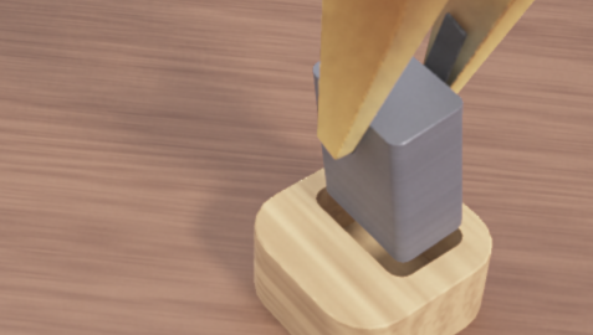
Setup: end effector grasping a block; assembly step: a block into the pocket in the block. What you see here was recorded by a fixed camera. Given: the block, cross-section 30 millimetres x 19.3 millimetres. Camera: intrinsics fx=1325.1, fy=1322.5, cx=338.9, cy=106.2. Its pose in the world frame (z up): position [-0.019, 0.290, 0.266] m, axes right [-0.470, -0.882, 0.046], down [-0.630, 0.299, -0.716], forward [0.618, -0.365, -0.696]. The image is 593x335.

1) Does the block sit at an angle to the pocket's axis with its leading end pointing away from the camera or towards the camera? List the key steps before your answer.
Leading end at (393, 204)
30 mm back along its center line: (388, 118)
If it were straight, that would be at (403, 112)
The difference has a component of 7.3 px towards the camera
At about 3.22 px/mm, that's 7.3 / 3.22 = 2.3 mm
Its tail end leans asin(2.3 / 30) = 4° that way, so its leading end points away from the camera
So: Away

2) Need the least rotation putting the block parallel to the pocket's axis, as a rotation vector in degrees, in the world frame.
[7, 0, 0]

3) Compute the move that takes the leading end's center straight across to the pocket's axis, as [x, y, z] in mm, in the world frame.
[-0.5, 1.2, 0.0]

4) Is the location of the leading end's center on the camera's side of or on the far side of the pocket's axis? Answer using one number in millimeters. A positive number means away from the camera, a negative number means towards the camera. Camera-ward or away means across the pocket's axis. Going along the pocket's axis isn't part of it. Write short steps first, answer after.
Leading end at (393, 204), pocket at (388, 216)
Gap along the axis ≈ 3.3 mm
Pushed straight in, it lands at (392, 213)
Its miss has a component of 3.5 px away from the camera
Scale that way ≈ 3.21 px/mm
Offset = 3.5 / 3.21 = 1.1 mm
So: 1.1

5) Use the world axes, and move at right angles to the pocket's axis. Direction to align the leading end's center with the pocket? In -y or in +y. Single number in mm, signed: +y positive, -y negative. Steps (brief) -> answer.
Move right ≈ -0.7 mm, along [-0.56, -0.83, 0.00]
Move away from the camera ≈ -1.1 mm, along [0.83, -0.56, 0.00]
y: -0.7 × -0.83 + -1.1 × -0.56 = 1.2 mm
So: 1.2

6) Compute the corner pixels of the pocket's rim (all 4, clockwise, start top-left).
(309, 195), (379, 156), (470, 237), (398, 282)

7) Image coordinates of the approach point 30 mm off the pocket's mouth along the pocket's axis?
(398, 126)

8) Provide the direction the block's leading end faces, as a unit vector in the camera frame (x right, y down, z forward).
[0.07, 0.67, 0.74]

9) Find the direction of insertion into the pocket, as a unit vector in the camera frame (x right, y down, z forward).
[-0.05, 0.72, 0.70]

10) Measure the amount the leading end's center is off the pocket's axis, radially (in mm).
1.3
